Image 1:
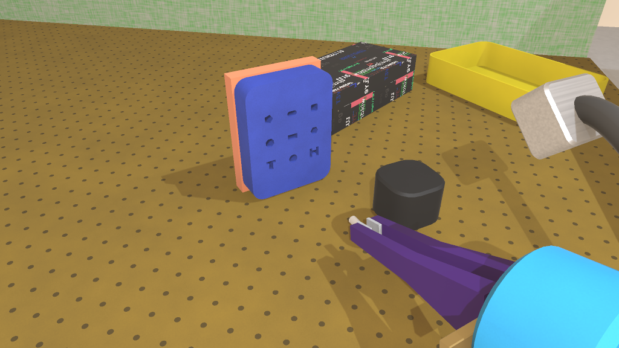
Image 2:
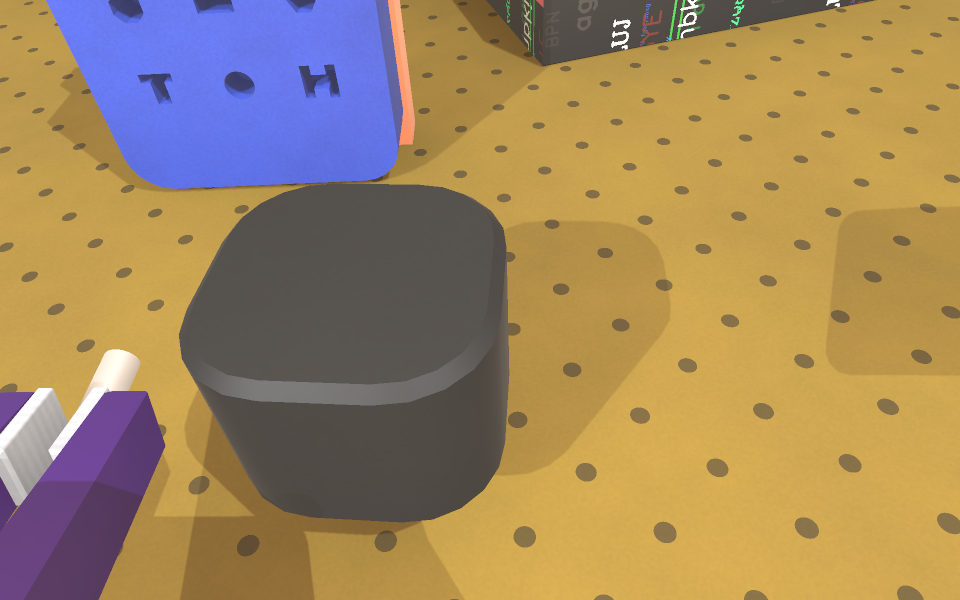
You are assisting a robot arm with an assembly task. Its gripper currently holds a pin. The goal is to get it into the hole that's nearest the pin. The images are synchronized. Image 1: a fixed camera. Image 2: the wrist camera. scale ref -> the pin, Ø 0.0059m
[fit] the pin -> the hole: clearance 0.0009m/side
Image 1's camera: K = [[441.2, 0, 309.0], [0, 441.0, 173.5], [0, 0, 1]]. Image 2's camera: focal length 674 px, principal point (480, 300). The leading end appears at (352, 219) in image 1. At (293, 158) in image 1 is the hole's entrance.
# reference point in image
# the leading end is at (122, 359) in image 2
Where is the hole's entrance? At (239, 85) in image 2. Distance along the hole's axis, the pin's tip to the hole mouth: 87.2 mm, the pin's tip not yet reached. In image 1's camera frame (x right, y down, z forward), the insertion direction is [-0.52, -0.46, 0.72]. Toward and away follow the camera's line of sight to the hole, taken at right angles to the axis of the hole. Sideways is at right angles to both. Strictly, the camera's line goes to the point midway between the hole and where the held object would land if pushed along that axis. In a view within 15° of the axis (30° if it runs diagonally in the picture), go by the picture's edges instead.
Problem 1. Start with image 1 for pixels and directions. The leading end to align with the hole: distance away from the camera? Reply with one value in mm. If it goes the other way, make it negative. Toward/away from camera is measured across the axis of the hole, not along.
-4
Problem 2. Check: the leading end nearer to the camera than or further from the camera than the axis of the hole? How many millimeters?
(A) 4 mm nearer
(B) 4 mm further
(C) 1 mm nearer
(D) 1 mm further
B
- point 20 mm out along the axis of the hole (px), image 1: (305, 169)
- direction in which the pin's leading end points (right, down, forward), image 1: [-0.50, -0.50, 0.71]
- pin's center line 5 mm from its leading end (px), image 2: (111, 383)
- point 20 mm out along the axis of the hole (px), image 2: (219, 126)
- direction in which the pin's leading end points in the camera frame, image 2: [0.01, -0.74, 0.67]
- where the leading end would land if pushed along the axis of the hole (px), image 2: (241, 105)
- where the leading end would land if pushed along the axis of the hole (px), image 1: (292, 164)
